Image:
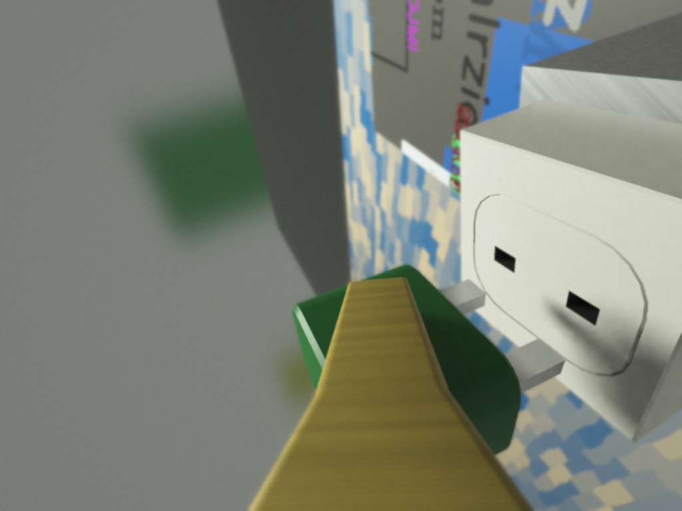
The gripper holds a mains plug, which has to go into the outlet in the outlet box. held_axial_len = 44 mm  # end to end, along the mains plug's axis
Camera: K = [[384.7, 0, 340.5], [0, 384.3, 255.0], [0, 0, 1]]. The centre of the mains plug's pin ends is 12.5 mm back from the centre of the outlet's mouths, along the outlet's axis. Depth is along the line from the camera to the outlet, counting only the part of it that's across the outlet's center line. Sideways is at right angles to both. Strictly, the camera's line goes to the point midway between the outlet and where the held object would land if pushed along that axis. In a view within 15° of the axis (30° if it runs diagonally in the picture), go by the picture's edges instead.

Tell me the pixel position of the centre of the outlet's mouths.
(539, 281)
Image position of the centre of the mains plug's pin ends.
(511, 319)
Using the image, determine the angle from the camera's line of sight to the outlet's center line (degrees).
52.8
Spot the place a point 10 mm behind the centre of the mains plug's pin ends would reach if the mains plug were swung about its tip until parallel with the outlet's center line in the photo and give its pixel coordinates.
(474, 339)
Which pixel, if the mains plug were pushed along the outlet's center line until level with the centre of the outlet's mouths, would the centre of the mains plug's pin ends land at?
(553, 296)
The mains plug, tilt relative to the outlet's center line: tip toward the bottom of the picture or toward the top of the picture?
down
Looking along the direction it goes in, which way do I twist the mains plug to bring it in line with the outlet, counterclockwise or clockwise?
Twist it 1.5° counterclockwise.
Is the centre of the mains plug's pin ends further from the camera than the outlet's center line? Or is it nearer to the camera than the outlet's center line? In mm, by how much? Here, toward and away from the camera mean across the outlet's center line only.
0.9 mm nearer
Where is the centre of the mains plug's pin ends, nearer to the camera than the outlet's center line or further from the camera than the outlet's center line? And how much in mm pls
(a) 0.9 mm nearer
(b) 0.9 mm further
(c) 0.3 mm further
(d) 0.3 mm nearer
a
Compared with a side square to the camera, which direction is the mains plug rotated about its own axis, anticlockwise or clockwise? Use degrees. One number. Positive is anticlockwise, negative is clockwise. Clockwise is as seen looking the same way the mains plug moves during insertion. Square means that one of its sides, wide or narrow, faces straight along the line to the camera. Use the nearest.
34.5
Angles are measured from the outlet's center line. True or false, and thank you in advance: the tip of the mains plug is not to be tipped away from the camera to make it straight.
True
